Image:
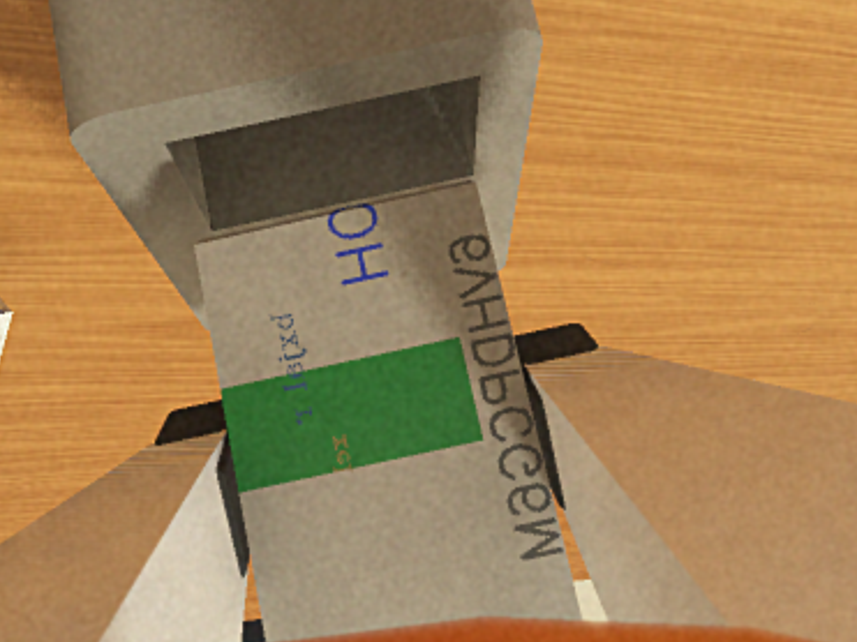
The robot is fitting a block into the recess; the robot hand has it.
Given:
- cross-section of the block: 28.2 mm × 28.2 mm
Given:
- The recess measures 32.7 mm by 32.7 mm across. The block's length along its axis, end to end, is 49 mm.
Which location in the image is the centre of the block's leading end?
(346, 245)
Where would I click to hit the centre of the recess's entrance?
(333, 160)
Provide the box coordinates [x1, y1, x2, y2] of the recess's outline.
[164, 75, 480, 231]
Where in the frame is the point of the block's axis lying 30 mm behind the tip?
(405, 525)
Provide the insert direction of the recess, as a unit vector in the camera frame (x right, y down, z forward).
[-0.20, -0.94, 0.29]
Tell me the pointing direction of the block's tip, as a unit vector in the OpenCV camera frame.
[-0.20, -0.94, 0.29]
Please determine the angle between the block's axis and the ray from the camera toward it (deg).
74°
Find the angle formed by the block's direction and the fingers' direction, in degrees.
67°
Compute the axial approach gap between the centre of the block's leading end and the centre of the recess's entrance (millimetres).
11.2 mm
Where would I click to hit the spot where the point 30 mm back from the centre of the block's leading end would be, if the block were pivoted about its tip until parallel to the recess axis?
(405, 525)
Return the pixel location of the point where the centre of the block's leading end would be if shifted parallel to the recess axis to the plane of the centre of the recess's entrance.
(325, 148)
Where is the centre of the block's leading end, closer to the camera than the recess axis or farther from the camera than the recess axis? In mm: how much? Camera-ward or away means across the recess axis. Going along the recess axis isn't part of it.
closer, 4.4 mm
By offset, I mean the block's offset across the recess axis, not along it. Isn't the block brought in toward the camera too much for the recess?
Yes
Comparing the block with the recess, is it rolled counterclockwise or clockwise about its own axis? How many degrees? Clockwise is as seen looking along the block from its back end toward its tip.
counterclockwise, 2°
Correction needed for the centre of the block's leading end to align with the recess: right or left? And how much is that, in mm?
right, 0.6 mm
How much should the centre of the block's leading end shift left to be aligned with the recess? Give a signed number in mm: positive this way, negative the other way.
-0.6
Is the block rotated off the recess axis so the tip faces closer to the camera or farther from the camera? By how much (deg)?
0°
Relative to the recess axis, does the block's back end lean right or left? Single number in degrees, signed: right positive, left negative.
0
